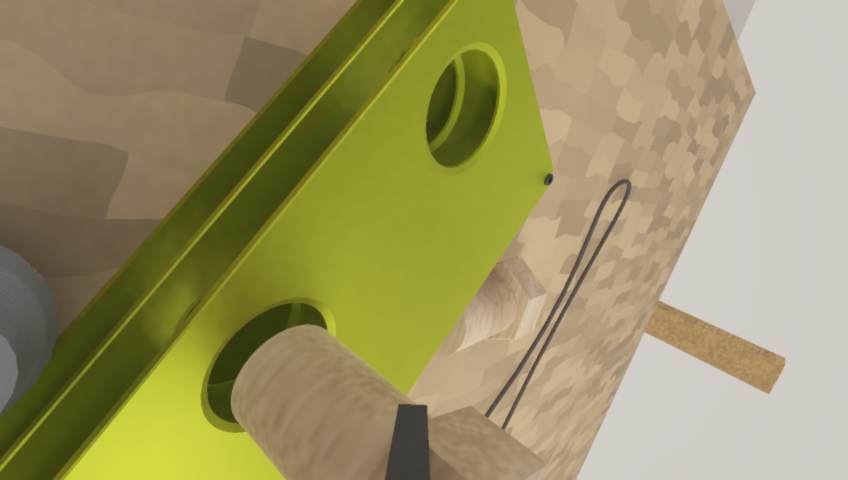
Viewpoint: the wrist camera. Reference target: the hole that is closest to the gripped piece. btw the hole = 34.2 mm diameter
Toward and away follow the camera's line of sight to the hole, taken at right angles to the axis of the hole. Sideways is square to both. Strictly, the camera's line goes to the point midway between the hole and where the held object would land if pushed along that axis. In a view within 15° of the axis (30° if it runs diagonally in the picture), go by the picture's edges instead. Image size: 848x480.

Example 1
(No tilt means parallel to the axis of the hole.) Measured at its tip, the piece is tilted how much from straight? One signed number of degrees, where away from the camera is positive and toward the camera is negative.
+2°
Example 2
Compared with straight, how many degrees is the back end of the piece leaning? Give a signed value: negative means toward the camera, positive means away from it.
-2°
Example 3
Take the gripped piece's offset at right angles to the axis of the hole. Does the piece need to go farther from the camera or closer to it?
Closer to the camera, by 3.2 mm.
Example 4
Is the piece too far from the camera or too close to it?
Too far from the camera, by 3.2 mm.
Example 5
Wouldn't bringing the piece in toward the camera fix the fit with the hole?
Yes
